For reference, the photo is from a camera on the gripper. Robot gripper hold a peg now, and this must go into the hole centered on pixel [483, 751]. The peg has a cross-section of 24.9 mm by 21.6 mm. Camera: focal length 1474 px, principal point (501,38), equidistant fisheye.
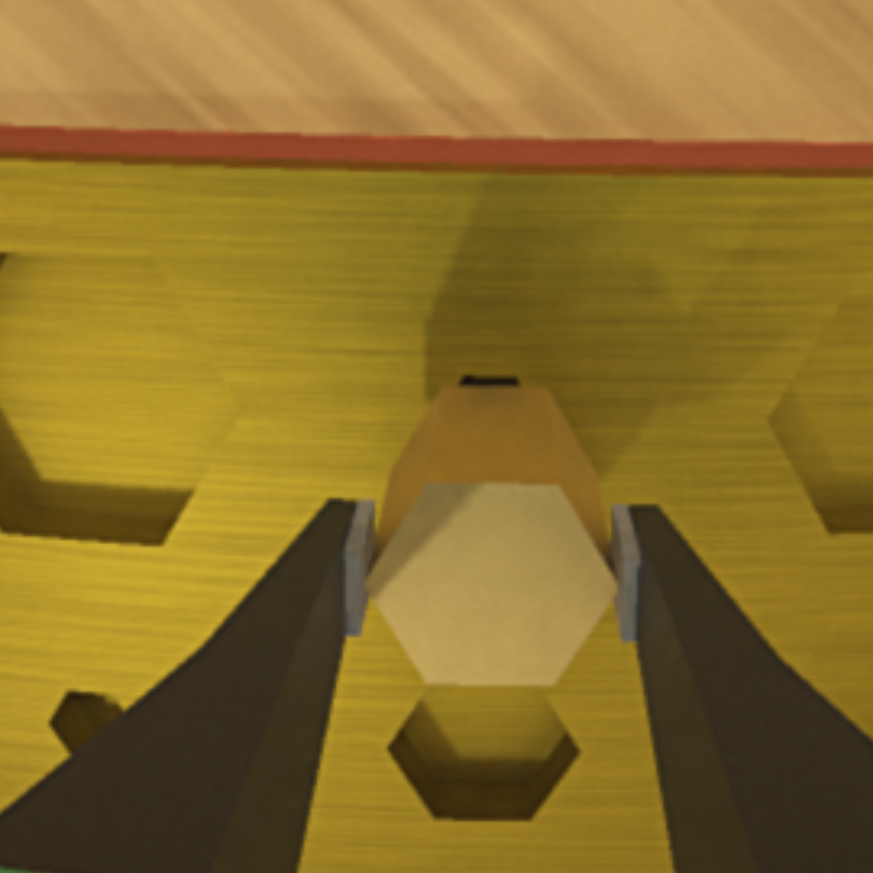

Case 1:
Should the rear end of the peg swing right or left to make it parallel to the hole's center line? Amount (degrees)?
0°
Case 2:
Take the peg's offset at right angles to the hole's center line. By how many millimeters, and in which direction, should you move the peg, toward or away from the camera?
39.2 mm away from the camera
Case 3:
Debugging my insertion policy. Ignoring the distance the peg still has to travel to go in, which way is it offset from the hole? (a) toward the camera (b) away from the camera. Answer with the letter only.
a
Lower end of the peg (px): (493,471)
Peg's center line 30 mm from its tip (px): (492,558)
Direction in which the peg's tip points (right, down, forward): [0.00, -0.01, 1.00]
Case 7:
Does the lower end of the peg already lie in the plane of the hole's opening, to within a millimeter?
Yes
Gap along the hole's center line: 0.2 mm
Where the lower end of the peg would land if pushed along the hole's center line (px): (493,471)
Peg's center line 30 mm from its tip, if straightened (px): (492,559)
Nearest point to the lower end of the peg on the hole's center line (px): (483,752)
